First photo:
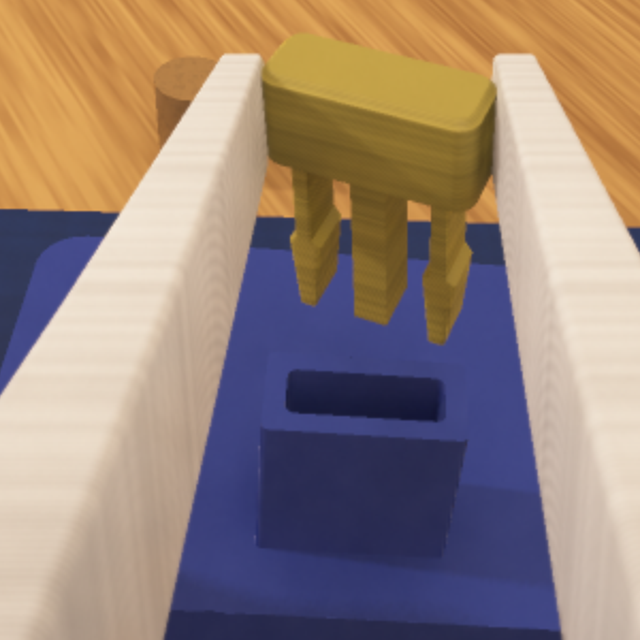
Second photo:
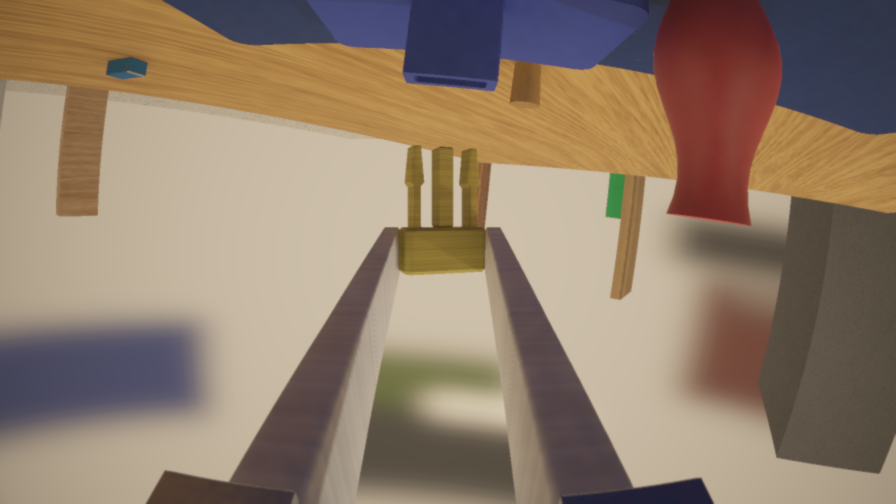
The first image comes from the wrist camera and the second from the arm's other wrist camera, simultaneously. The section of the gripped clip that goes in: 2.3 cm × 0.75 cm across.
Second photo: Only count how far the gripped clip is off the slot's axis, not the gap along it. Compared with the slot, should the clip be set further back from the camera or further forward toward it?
Further back

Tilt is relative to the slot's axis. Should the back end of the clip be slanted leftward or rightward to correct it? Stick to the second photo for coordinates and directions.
It should be slanted leftward.

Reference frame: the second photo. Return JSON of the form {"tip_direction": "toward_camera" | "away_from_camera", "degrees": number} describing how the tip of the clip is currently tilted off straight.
{"tip_direction": "away_from_camera", "degrees": 2}
